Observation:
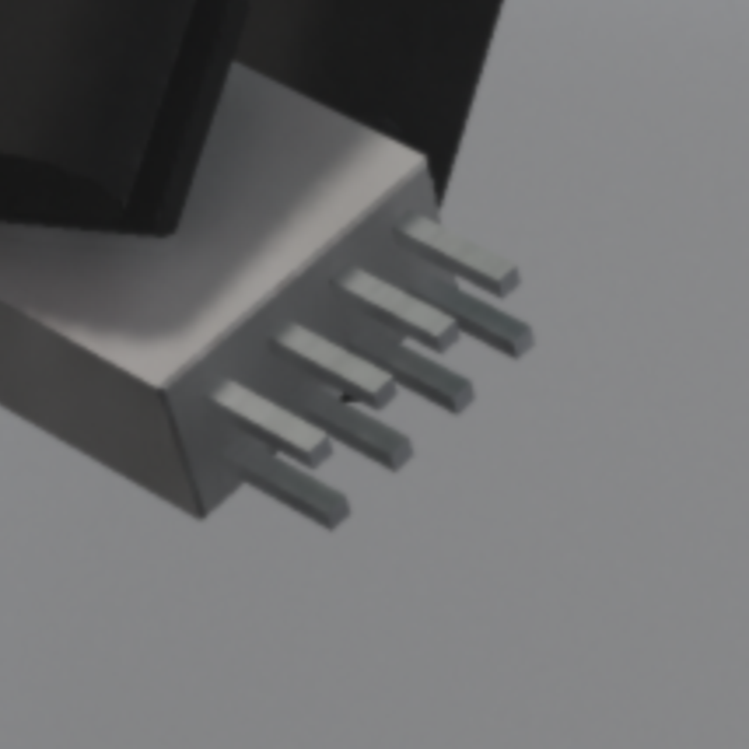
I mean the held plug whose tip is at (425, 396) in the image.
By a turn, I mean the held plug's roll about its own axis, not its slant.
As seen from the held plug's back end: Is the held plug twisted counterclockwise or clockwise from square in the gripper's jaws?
Counterclockwise
